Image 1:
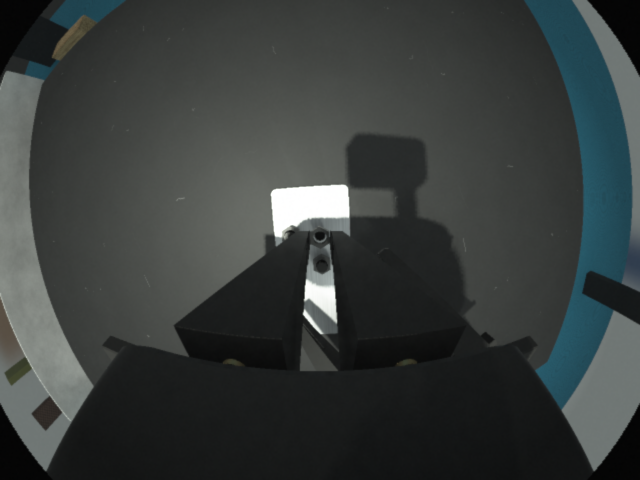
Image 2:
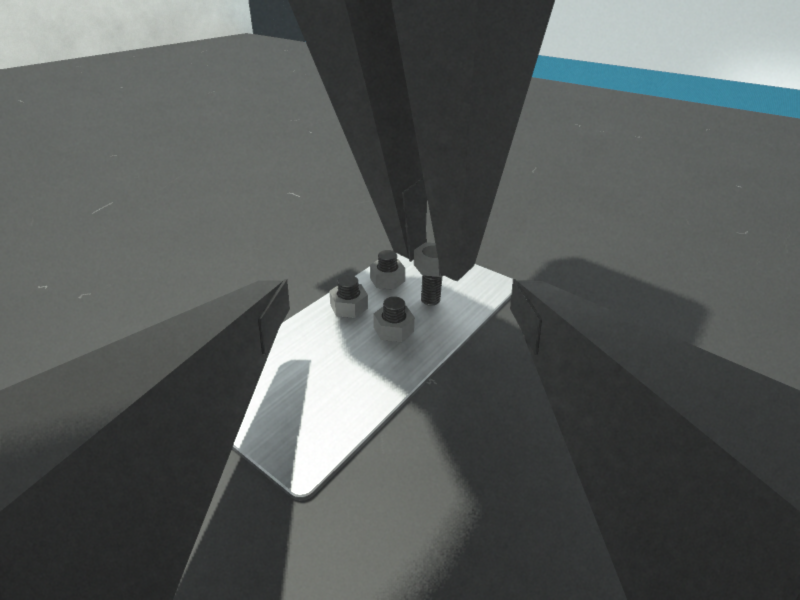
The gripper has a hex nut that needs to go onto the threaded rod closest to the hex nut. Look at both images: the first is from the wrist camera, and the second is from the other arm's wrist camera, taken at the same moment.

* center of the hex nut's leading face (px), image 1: (319, 236)
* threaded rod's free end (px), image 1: (320, 235)
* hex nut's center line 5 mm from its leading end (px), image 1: (319, 237)
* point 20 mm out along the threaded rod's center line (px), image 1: (319, 241)
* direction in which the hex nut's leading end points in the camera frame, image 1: [0.00, -0.19, 0.98]
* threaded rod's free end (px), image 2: (432, 273)
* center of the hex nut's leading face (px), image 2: (433, 267)
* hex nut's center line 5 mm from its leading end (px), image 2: (433, 255)
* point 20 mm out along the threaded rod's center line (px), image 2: (436, 226)
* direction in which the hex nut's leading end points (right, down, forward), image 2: [-0.02, 0.80, 0.59]
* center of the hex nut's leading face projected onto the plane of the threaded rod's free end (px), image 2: (432, 273)
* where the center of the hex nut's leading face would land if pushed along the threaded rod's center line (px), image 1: (320, 235)
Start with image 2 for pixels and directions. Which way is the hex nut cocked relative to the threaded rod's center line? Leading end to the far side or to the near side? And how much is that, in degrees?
0°
